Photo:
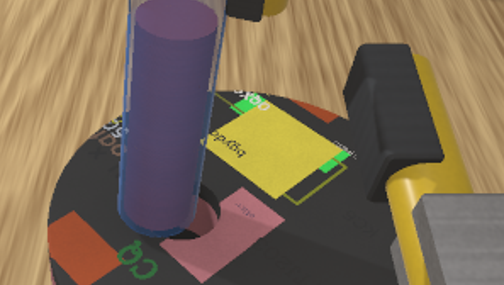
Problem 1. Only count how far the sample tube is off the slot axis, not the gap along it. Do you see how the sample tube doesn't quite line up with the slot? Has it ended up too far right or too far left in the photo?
It's ended up too far left.

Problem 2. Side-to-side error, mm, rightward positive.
-6 mm

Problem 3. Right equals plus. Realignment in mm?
6 mm

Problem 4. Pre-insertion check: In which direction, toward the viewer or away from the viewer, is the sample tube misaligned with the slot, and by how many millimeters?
Toward the viewer, 4 mm

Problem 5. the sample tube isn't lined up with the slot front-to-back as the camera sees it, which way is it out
forward, toward the camera
